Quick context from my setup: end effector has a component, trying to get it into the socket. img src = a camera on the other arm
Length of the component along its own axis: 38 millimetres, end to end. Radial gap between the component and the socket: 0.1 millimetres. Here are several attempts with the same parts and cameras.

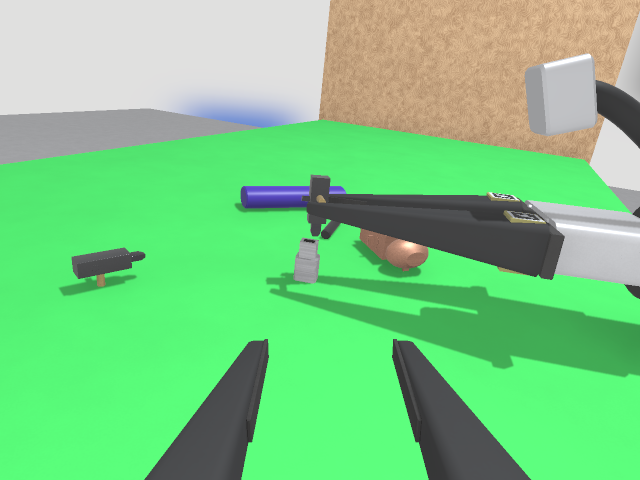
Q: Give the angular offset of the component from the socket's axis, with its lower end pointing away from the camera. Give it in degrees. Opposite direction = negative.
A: -3

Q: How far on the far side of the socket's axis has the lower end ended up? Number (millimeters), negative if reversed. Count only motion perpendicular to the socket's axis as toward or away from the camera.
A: -0.9

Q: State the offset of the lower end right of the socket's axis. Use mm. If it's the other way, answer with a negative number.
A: 3.2
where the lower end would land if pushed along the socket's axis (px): (314, 241)

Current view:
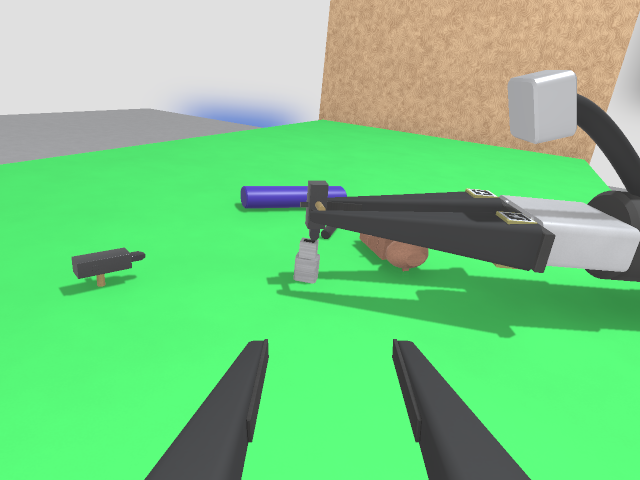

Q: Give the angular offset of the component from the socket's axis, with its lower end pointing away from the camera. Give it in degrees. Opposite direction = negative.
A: 2

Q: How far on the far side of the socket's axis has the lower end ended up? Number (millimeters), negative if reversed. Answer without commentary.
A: 1.9

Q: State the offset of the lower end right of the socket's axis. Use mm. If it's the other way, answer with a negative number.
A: 2.7
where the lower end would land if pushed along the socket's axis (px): (313, 240)

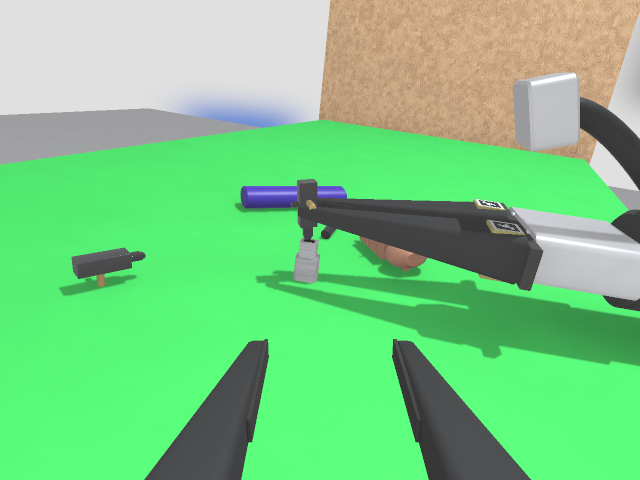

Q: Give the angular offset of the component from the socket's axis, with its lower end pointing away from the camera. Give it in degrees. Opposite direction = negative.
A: 1

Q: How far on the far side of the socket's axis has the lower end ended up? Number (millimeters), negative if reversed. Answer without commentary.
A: 2.2

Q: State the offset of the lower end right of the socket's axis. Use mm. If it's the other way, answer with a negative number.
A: -1.2
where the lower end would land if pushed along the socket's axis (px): (307, 239)

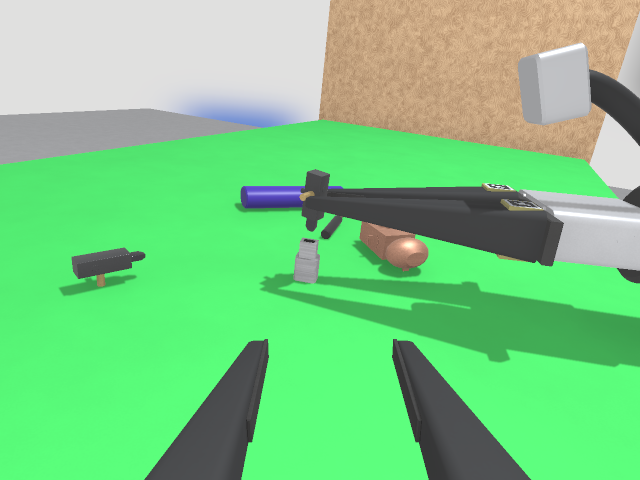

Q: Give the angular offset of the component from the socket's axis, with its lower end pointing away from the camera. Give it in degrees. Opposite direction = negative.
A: 4

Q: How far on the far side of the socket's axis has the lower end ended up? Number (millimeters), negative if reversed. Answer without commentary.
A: 0.0

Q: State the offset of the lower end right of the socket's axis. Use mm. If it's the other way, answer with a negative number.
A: 0.0
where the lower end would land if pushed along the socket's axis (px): (309, 240)

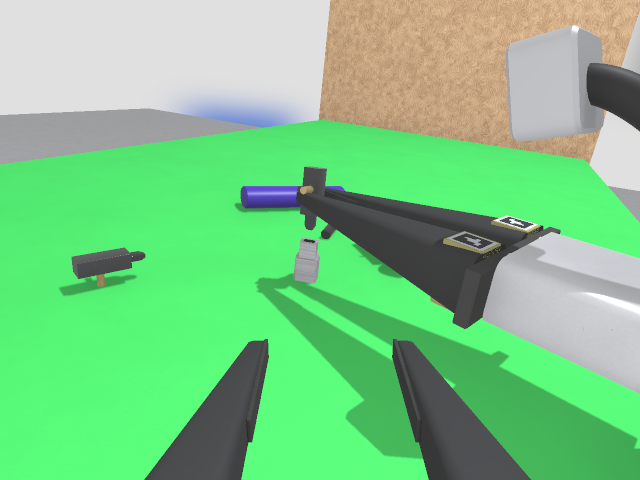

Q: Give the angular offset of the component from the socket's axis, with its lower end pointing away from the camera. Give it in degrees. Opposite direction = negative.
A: -7

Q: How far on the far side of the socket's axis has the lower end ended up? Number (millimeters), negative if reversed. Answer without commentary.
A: -6.2

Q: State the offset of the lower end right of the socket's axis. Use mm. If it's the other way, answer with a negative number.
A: -0.6
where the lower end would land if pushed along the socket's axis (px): (308, 244)

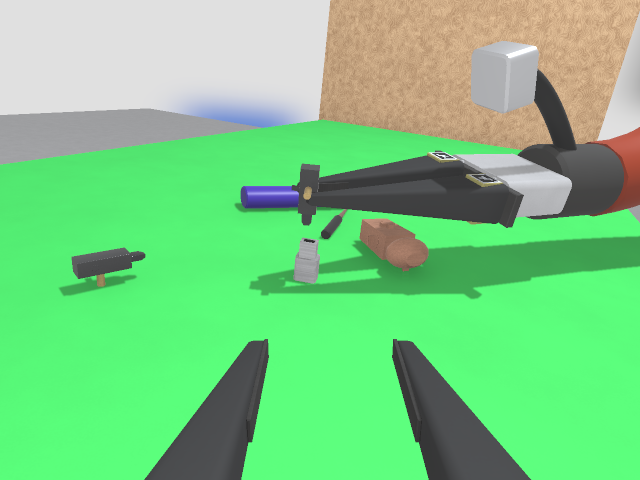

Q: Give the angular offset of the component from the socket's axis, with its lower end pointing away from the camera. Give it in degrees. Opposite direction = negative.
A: 8

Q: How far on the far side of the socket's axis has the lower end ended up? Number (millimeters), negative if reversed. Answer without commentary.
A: -1.4

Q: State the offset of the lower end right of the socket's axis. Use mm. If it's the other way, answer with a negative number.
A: -3.0
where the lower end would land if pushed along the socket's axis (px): (304, 241)

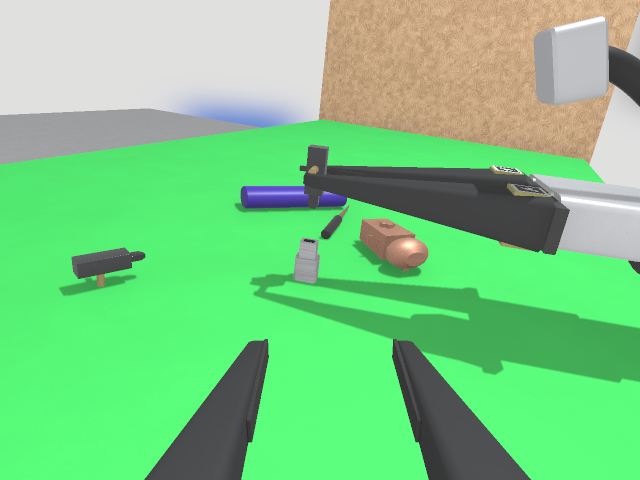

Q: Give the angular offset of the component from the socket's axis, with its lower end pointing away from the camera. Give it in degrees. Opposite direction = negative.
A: 0

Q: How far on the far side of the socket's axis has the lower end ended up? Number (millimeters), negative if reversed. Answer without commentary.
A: 0.0

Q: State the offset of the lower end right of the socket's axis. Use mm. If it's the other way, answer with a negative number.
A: 0.0
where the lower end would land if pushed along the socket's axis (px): (309, 240)

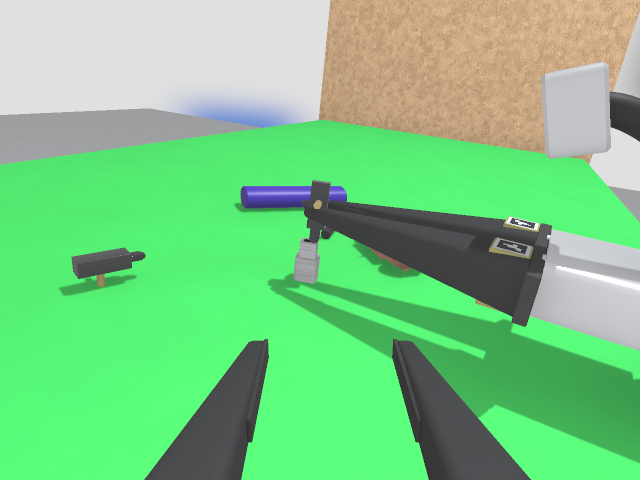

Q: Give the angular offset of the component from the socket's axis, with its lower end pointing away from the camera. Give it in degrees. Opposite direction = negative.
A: -7

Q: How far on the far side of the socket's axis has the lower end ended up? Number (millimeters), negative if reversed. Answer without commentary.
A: -6.5

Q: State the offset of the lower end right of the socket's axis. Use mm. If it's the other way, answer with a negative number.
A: 2.8
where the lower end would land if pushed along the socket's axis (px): (313, 245)
